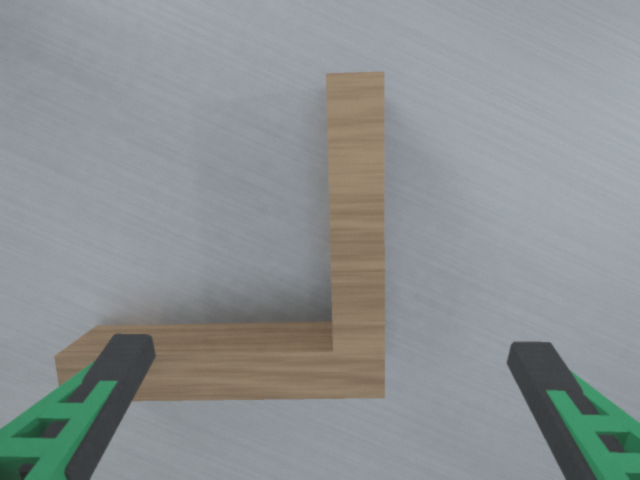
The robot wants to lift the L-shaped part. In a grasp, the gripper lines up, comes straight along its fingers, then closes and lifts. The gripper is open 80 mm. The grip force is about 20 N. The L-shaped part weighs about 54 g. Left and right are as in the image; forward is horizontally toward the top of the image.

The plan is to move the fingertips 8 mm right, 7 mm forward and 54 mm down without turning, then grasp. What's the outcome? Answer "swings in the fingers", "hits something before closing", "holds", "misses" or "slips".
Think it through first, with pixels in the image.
Open fingertips: (238, 259) and (471, 262)
Their height above the table: 14 mm
Way in: clear.
The fingers overlap it by 13 mm from their tips.
Width at the pads: 16 mm
Once gripped, the pads press on it head-on.
Weight: about 54 g
Center of mass: (281, 297)
The pads can hold that.
Answer: holds

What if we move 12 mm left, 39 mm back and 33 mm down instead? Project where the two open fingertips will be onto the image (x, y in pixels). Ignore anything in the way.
(166, 416) and (418, 422)

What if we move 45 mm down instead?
(208, 287) and (453, 291)

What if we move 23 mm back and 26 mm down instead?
(195, 378) and (466, 384)
